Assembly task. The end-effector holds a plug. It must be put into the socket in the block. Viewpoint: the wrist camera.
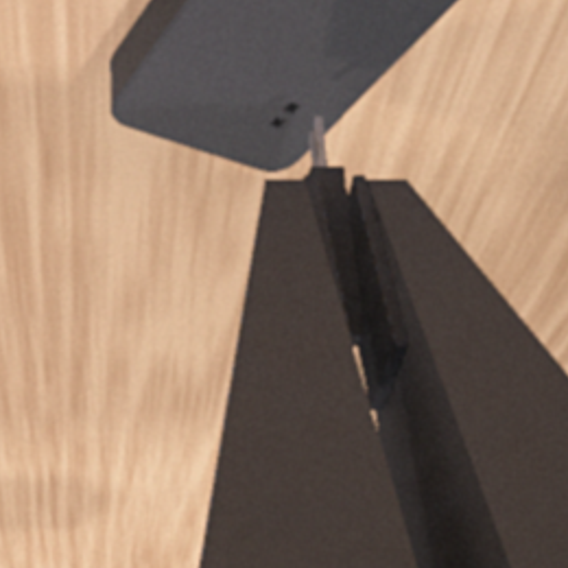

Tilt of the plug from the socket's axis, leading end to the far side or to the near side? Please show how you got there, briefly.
If it were straight, the plug would be seen about 49° from end-on
It's seen about 59° from end-on
Its back end leans 59 - 49 = 10° to the far side, so its leading end points to the near side
=> Near side
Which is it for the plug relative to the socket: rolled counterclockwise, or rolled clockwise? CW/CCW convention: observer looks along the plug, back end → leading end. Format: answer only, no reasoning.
Counterclockwise
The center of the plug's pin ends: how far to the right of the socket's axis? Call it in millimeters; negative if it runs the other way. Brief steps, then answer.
Leading end at [315, 126], socket at [285, 116]
Gap along the axis ≈ 6.7 mm
Pushed straight in, it lands at [309, 90]
Its miss has a component of 27.9 px right
Scale that way ≈ 7.08 px/mm
Offset = 27.9 / 7.08 = 3.9 mm
=> 3.9
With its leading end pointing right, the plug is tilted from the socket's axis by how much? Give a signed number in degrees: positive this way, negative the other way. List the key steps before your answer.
Leading end at [315, 126]
10 mm back along its center line: [322, 189]
If it were straight, that would be at [324, 181]
The difference has a component of 3.8 px left
At about 7.62 px/mm, that's 3.8 / 7.62 = 0.5 mm
Its back end leans asin(0.5 / 10) = 3° that way, so its leading end points right
=> 3
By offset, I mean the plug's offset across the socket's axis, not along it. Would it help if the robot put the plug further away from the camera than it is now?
Yes
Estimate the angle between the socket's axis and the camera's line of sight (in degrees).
48°
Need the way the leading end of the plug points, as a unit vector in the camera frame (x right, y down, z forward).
[0.00, -0.91, 0.42]
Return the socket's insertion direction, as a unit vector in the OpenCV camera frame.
[0.00, -0.82, 0.58]
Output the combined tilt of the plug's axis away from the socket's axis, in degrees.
10°
